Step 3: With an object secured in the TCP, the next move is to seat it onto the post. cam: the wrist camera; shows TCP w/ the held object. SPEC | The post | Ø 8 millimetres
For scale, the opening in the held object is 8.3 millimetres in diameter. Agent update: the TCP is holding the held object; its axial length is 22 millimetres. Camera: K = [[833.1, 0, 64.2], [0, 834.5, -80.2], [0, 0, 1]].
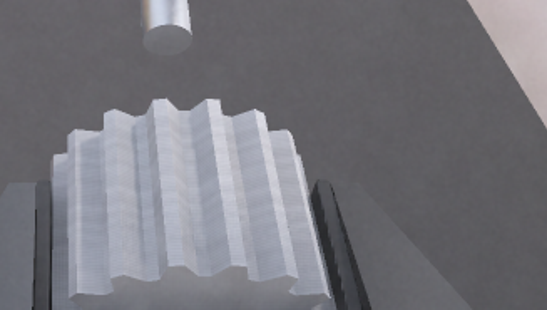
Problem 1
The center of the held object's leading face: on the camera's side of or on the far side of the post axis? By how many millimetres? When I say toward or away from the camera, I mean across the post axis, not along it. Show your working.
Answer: Leading end at (174, 171), post at (167, 40)
Gap along the axis ≈ 22.0 mm
Pushed straight on, it lands at (163, 51)
Its miss has a component of 10.8 px away from the camera
Scale that way ≈ 3.84 px/mm
Offset = 10.8 / 3.84 = 2.8 mm
Answer: 2.8 mm to the far side
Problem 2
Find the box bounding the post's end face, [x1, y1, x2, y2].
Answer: [142, 24, 192, 55]
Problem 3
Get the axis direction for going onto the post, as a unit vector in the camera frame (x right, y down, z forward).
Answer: [0.01, -0.68, 0.73]
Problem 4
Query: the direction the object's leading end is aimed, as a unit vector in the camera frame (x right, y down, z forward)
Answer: [0.00, -0.67, 0.74]
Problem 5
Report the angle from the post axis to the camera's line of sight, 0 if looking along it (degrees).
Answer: 51
